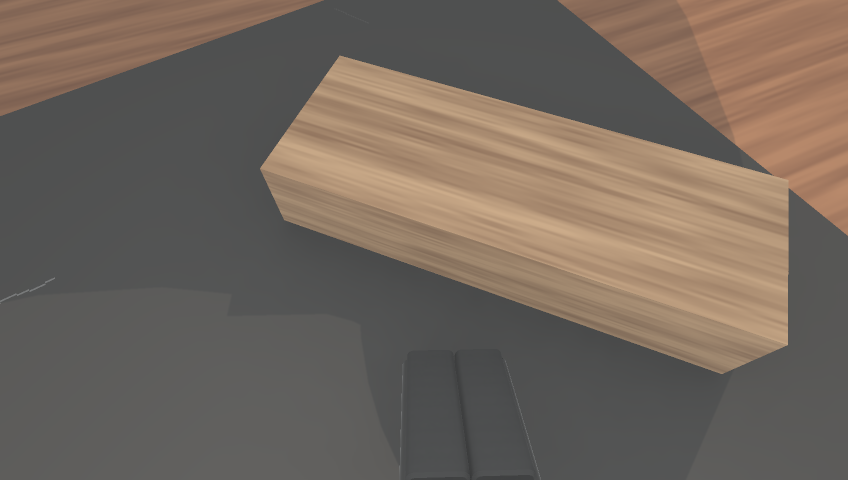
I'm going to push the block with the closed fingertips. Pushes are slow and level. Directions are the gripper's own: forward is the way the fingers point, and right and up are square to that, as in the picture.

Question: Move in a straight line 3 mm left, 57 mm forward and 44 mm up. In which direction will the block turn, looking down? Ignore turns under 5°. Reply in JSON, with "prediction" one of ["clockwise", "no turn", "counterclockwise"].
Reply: {"prediction": "clockwise"}

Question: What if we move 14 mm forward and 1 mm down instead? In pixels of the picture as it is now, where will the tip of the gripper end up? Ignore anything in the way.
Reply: (448, 340)
